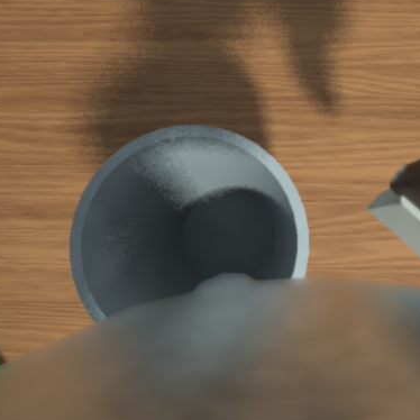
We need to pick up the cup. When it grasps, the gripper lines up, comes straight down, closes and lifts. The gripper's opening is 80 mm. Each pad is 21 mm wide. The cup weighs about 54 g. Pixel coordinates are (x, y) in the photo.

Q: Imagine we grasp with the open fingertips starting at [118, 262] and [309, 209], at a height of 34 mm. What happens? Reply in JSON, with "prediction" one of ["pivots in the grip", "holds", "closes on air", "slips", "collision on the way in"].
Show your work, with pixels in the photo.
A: Way in: clear.
The fingers overlap it by 47 mm from their tips.
Width at the pads: 71 mm
Once gripped, the pads press on it head-on.
Weight: about 54 g
Center of mass: [215, 238], 2 mm horizontally from the middle of where it's gripped
The pads can hold that.
Answer: {"prediction": "holds"}
